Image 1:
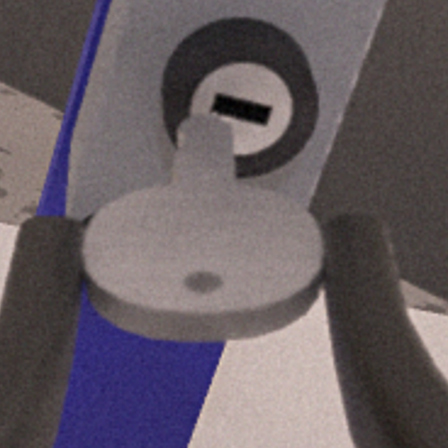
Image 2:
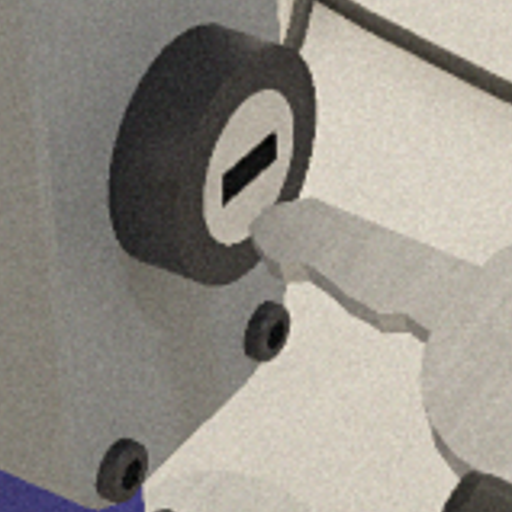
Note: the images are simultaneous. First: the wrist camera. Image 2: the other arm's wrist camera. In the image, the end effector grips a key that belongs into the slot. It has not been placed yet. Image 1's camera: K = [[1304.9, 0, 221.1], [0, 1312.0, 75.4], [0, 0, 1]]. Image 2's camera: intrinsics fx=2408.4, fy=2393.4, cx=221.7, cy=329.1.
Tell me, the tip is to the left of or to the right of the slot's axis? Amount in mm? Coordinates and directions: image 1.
5 mm left
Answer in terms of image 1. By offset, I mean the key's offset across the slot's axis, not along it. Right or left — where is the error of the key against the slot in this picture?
Left
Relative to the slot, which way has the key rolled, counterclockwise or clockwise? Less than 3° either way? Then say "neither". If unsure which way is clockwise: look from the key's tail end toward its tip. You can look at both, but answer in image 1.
counterclockwise
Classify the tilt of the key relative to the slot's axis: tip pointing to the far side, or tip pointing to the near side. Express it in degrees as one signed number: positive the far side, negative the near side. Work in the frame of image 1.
0
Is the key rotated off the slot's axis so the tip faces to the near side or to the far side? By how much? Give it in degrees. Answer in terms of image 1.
0°
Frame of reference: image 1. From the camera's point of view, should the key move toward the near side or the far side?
Toward the far side.
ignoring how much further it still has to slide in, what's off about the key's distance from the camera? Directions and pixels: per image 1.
it's too close
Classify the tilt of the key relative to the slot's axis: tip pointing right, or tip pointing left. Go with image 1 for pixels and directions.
right
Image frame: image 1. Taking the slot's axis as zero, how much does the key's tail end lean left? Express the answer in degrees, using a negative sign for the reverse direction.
3
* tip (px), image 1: [203, 122]
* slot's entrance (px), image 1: [241, 109]
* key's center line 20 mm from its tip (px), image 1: [203, 199]
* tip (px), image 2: [259, 226]
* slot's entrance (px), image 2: [249, 167]
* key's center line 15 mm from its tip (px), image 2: [411, 291]
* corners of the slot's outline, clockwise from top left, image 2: [220, 175], [275, 128], [276, 159], [222, 207]
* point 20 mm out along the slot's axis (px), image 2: [455, 238]
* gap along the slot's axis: 5 mm
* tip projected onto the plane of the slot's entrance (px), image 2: [213, 210]
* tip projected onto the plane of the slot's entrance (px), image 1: [201, 107]
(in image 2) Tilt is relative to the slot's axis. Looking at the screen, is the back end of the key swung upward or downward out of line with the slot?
downward
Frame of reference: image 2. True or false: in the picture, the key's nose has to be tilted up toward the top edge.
False
